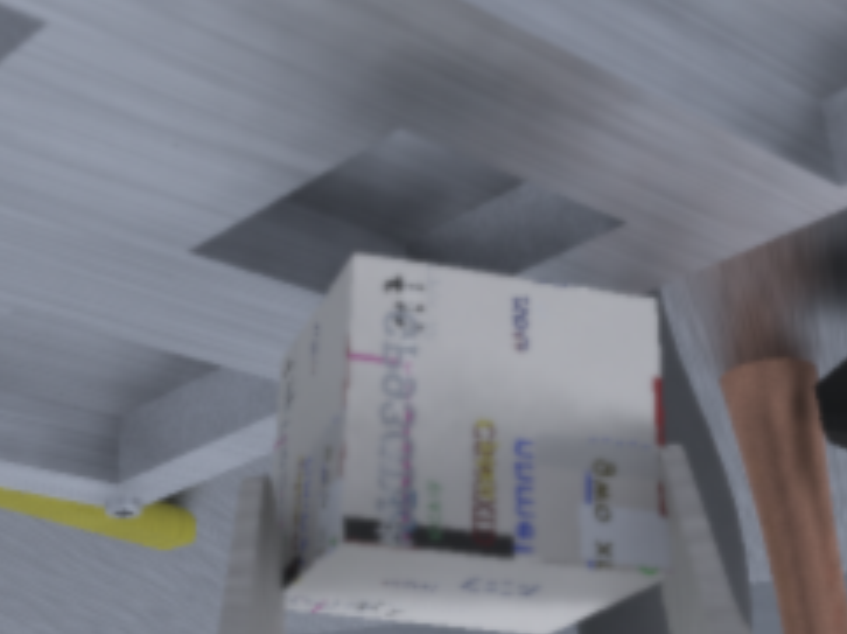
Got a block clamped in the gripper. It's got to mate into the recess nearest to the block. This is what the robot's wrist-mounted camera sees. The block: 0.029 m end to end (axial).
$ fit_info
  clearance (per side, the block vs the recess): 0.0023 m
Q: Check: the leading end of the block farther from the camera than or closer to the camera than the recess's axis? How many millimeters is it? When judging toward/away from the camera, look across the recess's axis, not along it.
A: 6.1 mm closer

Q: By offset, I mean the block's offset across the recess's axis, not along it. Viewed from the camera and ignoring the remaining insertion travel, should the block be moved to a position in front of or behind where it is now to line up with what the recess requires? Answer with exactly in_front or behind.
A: behind

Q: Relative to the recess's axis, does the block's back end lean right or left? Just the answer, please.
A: left

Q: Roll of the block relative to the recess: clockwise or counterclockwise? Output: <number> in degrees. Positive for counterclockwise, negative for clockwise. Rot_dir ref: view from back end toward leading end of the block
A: 26.8

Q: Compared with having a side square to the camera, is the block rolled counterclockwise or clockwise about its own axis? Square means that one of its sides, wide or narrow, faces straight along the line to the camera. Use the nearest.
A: clockwise

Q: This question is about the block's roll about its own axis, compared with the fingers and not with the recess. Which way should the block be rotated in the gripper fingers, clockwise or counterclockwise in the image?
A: Counterclockwise

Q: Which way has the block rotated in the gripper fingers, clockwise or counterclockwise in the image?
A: Clockwise
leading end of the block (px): (457, 329)
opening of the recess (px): (406, 237)
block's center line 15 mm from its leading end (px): (455, 460)
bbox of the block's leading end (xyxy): [281, 251, 656, 392]
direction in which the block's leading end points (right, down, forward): [0.05, -0.86, 0.51]
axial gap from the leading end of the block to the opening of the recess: 14.7 mm
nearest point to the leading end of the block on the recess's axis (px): (415, 352)
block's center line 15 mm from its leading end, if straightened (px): (469, 459)
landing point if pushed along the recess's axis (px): (447, 211)
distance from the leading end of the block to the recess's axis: 7.9 mm
